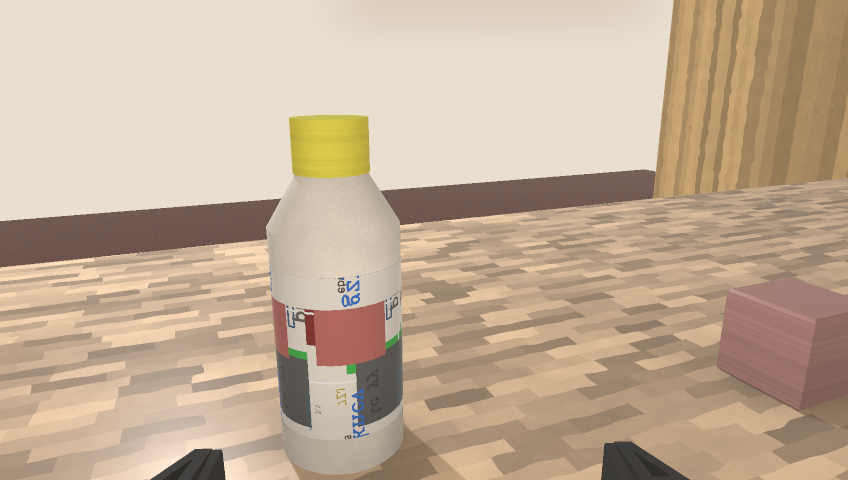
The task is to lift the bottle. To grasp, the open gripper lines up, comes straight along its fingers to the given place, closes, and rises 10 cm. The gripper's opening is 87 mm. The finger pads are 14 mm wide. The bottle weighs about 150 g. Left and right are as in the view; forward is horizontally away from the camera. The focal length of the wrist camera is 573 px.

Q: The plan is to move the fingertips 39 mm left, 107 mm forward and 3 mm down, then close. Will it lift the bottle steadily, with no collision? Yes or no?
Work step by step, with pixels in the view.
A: Open fingertips: (217, 308) and (429, 305)
Their height above the table: 53 mm
Way in: clear.
The fingers overlap it by 37 mm from their tips.
Width at the pads: 49 mm
Once gripped, the pads press on it head-on.
Weight: about 150 g
Center of mass: (338, 311)
The pads can hold that.
Answer: Yes

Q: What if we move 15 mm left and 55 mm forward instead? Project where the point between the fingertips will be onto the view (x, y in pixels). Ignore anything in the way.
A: (372, 360)

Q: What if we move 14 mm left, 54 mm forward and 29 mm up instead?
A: (370, 275)

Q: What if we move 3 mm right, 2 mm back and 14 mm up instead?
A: (426, 422)

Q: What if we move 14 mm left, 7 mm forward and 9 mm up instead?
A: (354, 420)

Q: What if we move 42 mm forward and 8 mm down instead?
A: (417, 401)

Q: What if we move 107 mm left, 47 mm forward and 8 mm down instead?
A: (77, 396)

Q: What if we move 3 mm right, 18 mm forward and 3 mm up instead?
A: (425, 417)
